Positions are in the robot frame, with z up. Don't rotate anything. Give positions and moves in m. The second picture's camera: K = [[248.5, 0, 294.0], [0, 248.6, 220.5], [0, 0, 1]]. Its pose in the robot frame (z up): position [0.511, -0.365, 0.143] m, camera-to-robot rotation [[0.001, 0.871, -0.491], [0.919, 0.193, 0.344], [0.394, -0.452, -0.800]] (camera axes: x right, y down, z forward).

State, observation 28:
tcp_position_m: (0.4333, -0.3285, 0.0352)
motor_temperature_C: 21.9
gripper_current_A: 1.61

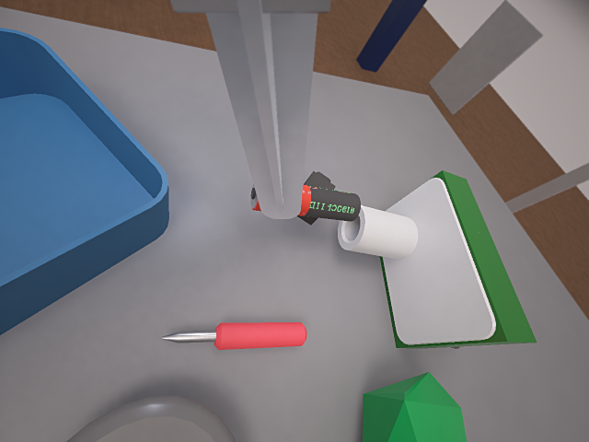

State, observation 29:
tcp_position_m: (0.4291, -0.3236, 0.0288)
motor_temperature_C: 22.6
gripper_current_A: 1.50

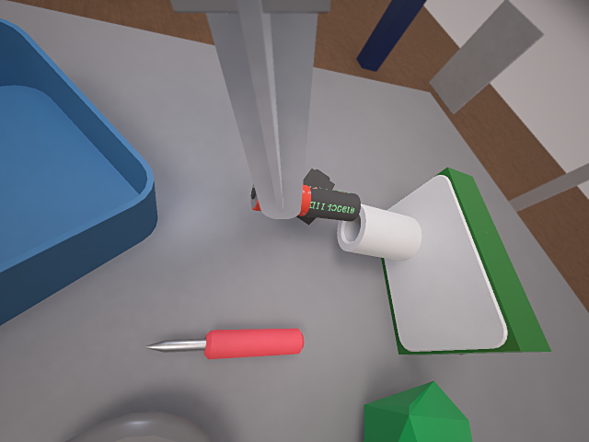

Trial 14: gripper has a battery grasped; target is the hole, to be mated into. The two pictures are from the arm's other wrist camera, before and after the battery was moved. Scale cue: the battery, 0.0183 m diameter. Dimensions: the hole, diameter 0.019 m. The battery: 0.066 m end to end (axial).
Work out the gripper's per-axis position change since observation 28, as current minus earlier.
(-0.0042, 0.0049, -0.0064)
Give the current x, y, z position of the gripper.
(0.4291, -0.3236, 0.0288)
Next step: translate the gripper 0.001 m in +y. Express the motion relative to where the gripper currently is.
(0.0000, 0.0010, 0.0000)
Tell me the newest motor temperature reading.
22.6 C
